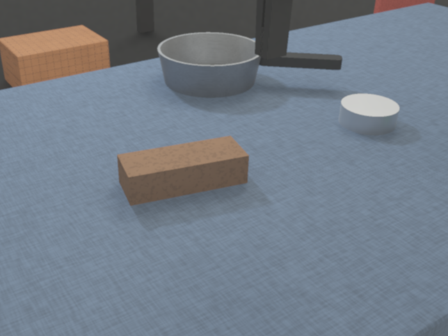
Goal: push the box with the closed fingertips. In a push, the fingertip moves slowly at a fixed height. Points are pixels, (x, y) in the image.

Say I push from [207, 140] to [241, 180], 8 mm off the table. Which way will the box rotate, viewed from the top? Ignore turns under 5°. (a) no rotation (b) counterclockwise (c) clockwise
c
